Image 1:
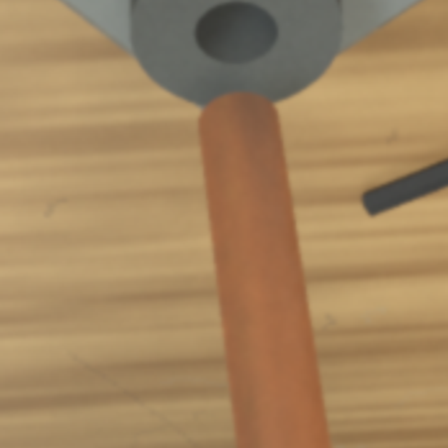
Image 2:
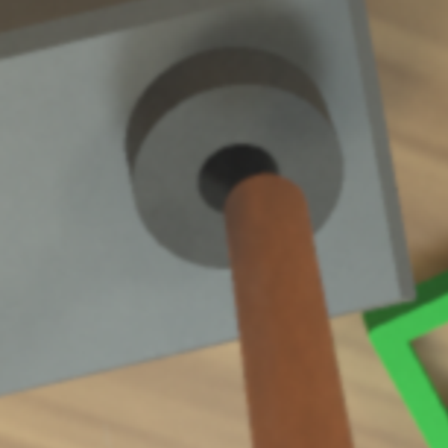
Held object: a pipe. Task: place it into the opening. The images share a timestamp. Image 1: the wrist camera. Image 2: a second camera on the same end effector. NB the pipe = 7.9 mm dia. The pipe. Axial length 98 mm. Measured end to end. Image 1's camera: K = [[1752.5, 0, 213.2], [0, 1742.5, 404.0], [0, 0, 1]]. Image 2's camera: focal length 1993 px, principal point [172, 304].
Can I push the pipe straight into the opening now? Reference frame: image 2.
Not yet. Tilt the pipe's rear end 3 degrees right and 3 degrees away from the camera, pivoting on its tip. Move the pipe 1.7 mm left and 1.8 mm away from the camera. Then guide it straight in.
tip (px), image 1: [238, 121]
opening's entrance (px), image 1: [236, 33]
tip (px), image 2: [265, 211]
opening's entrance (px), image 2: [238, 179]
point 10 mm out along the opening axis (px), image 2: [252, 233]
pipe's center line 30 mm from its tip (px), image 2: [294, 391]
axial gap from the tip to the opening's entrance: 9.7 mm
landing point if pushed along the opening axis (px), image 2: [251, 159]
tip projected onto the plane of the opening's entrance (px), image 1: [236, 52]
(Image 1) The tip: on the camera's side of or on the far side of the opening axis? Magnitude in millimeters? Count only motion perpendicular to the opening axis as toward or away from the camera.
far side, 2.5 mm
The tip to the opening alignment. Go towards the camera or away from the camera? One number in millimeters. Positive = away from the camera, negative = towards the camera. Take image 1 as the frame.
-2.5
